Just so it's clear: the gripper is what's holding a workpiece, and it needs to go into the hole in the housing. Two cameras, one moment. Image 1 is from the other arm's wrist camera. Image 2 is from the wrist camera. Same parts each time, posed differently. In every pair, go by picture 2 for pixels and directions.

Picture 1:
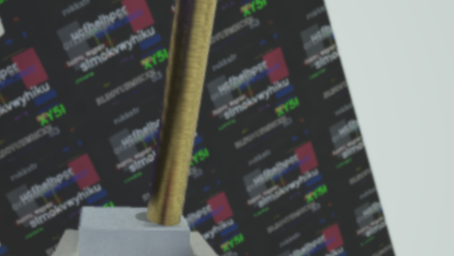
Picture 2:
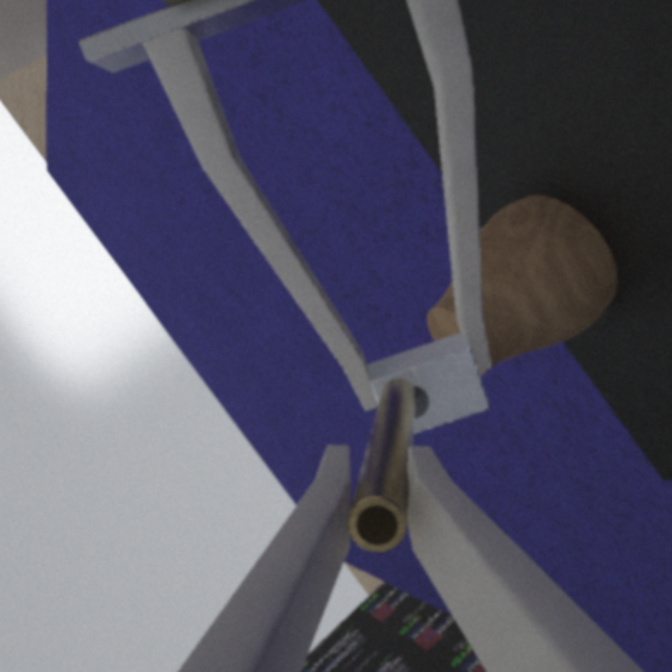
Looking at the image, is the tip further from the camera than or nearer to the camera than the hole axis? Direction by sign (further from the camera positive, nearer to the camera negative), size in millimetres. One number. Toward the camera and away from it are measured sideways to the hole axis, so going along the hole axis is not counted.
-3.8
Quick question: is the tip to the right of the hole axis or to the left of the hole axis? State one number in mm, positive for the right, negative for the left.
-3.2
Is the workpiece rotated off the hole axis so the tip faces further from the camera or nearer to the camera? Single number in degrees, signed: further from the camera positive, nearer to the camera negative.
6.9
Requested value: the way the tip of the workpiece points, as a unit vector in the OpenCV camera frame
[0.09, -0.16, 0.98]

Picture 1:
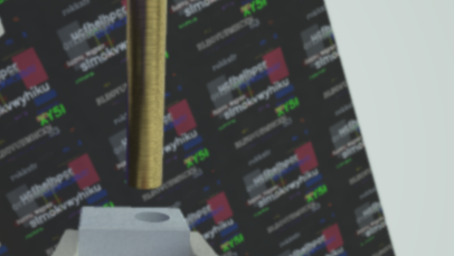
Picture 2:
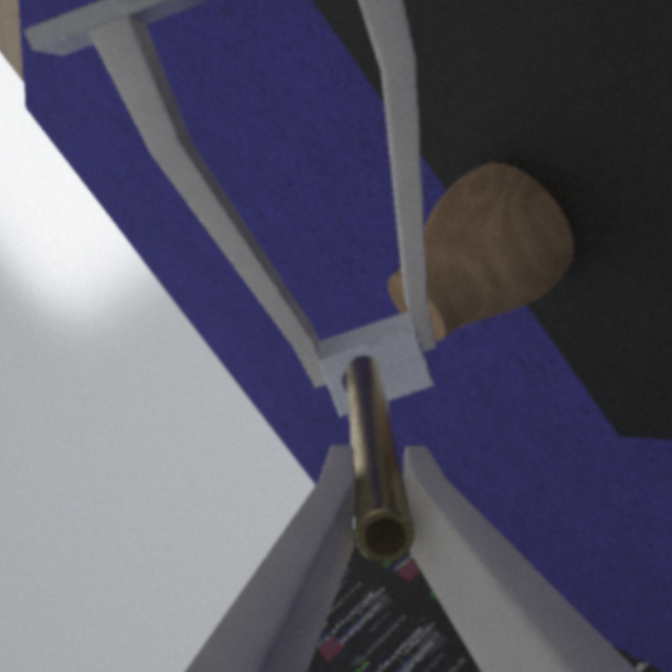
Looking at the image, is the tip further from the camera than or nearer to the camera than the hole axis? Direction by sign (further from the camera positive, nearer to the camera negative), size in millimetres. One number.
-7.8
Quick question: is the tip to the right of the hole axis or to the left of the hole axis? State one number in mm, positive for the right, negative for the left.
1.8
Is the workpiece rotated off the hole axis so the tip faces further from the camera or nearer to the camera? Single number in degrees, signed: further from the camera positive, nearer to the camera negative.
5.1
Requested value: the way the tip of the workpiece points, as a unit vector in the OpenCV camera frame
[-0.03, -0.25, 0.97]

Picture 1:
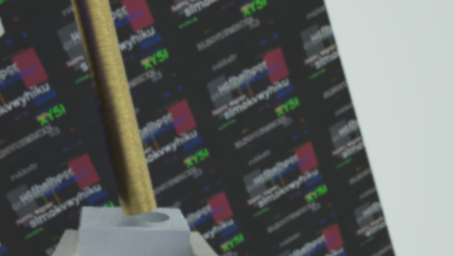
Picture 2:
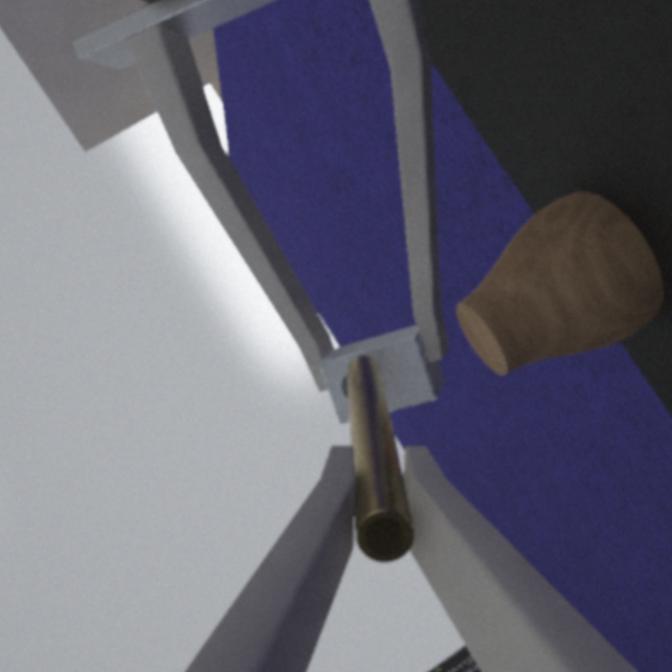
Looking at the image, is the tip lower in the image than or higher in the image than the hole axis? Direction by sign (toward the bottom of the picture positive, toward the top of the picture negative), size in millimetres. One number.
-6.0
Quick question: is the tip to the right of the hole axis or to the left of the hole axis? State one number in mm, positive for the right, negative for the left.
2.5
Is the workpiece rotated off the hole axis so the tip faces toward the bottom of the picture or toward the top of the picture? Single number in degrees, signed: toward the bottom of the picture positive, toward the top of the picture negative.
-0.6
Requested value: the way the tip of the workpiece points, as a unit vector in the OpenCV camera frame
[-0.03, -0.25, 0.97]

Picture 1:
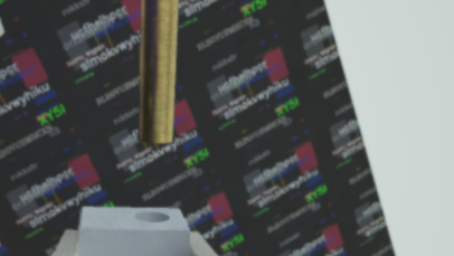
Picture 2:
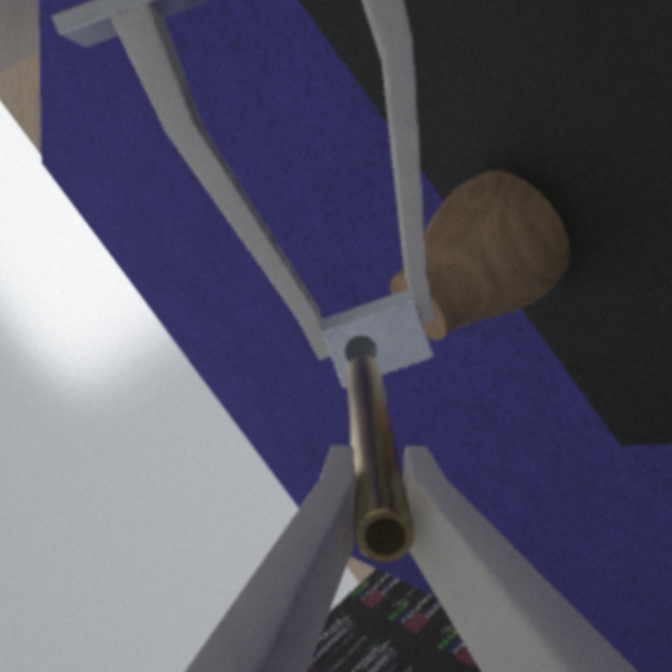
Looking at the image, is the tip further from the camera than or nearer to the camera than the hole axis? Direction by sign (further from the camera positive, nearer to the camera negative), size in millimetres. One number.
0.0
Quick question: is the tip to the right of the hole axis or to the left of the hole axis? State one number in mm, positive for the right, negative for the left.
0.0
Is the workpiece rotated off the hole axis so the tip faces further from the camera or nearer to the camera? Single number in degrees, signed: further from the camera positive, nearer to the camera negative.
0.0
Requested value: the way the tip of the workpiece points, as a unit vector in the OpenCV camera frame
[-0.03, -0.25, 0.97]

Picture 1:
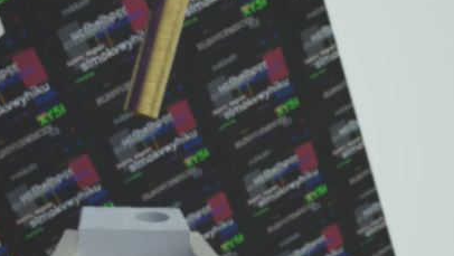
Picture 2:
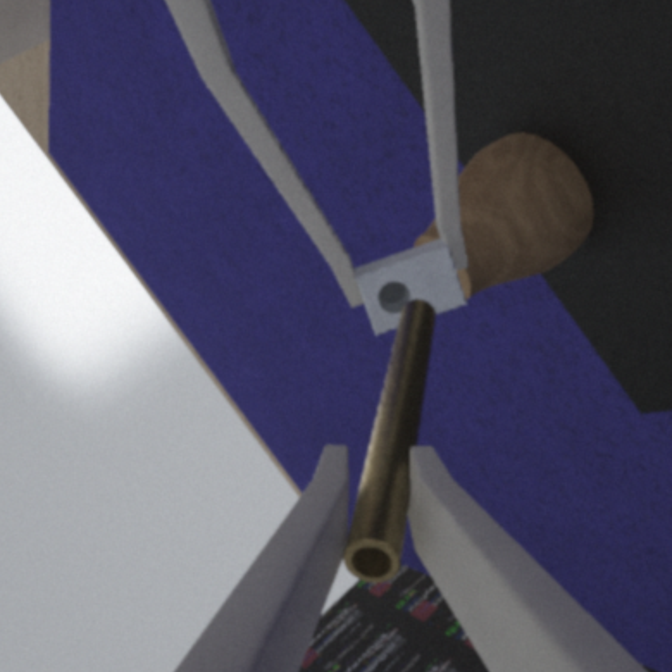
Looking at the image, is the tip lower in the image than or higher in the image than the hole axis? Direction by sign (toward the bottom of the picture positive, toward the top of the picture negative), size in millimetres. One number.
-0.9
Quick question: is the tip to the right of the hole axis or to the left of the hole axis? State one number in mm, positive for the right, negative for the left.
4.6
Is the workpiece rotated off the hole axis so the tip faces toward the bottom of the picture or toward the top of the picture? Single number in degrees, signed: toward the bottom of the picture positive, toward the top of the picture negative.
-13.4
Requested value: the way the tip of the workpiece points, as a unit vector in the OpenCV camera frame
[0.15, -0.47, 0.87]

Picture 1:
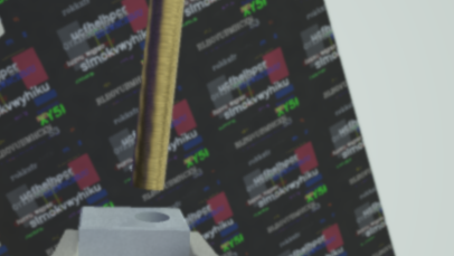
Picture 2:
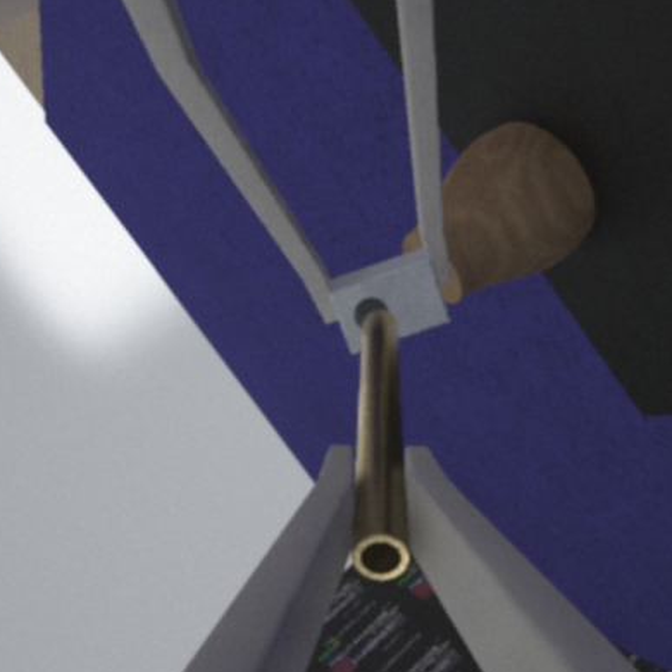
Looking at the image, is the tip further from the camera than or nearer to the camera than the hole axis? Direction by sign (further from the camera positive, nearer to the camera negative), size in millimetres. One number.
1.5
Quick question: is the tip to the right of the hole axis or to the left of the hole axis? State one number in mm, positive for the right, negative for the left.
2.1
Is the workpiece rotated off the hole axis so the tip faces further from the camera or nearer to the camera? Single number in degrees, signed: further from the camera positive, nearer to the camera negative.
-7.6
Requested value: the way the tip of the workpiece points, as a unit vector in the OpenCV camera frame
[0.02, -0.43, 0.90]
